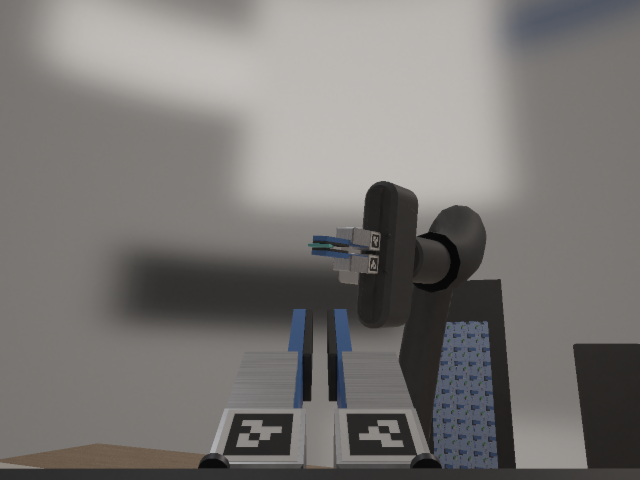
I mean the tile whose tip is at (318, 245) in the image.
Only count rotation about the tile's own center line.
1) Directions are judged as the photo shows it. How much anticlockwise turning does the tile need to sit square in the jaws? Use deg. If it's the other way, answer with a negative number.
-4.4
